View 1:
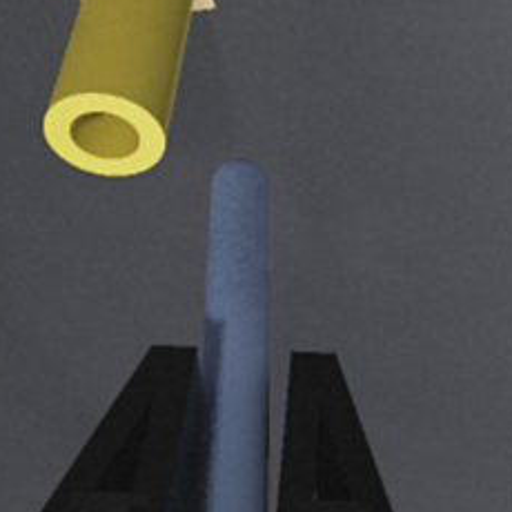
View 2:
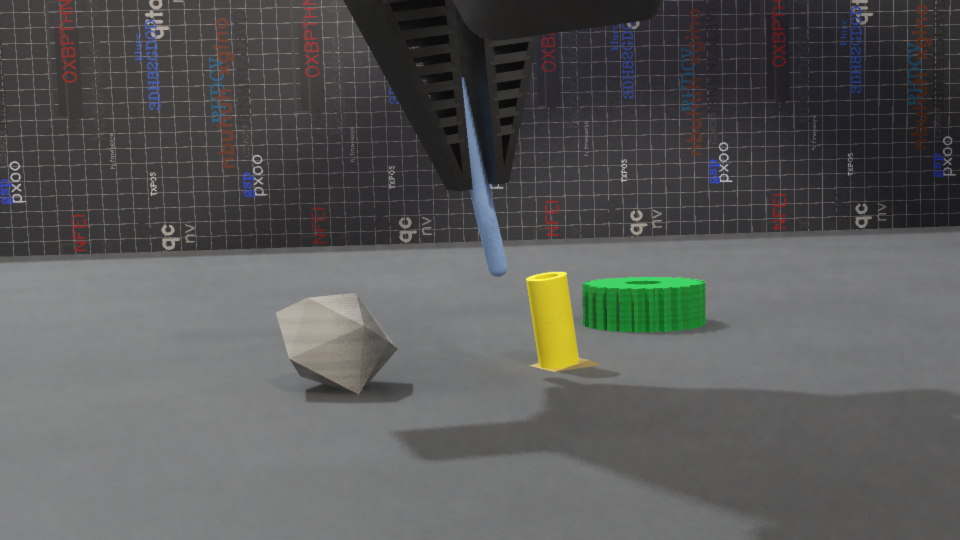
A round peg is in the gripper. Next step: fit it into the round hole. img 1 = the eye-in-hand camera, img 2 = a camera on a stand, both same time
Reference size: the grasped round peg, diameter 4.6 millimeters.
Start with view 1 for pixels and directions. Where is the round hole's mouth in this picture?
(104, 136)
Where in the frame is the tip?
(241, 166)
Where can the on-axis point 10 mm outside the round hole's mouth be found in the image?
(80, 233)
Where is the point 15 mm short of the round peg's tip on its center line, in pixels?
(236, 324)
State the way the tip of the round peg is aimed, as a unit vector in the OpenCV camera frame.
[-0.08, -0.75, 0.65]
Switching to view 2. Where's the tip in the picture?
(499, 276)
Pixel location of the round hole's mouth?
(546, 276)
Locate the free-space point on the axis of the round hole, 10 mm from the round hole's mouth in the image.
(540, 234)
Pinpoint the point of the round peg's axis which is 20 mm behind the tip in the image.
(480, 192)
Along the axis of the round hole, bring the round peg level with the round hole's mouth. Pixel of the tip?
(501, 285)
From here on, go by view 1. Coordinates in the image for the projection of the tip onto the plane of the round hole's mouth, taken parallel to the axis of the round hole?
(244, 145)
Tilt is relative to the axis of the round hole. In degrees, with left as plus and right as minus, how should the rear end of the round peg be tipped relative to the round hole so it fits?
+4°
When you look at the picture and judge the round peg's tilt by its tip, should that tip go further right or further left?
The tip should go further right.
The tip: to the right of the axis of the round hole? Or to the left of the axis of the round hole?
right
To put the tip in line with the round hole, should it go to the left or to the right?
left
